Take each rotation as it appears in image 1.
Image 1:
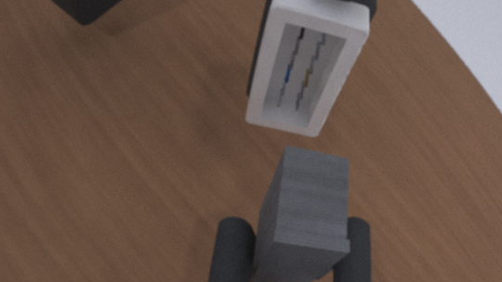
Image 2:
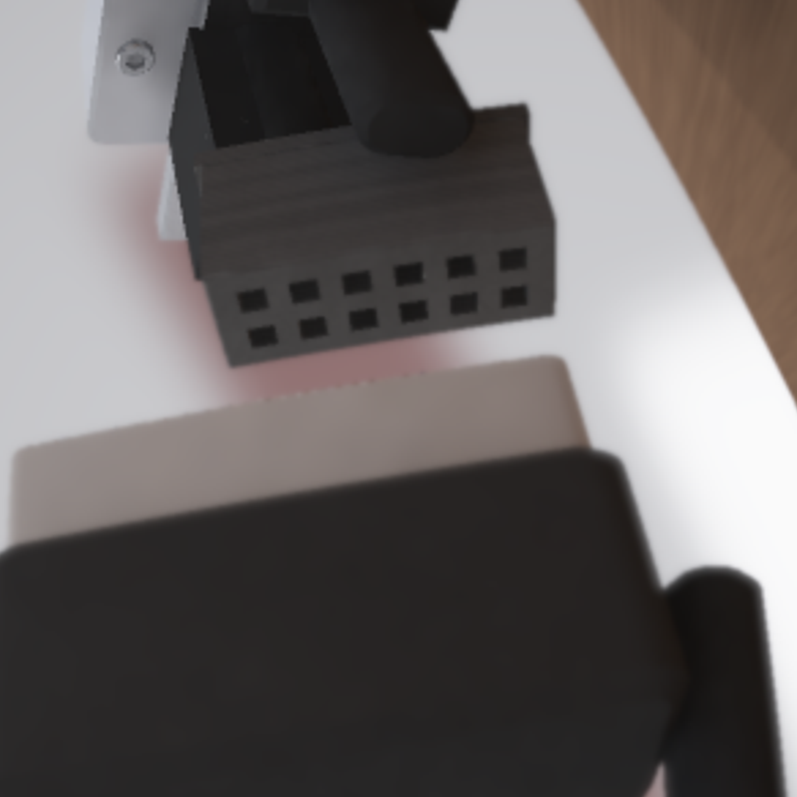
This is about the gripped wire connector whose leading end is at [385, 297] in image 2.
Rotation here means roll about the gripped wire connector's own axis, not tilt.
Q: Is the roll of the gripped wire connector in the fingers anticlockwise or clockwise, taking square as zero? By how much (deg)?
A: Clockwise, 21.1°
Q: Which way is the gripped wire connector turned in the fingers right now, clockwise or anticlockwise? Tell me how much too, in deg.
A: Clockwise, 21.1°
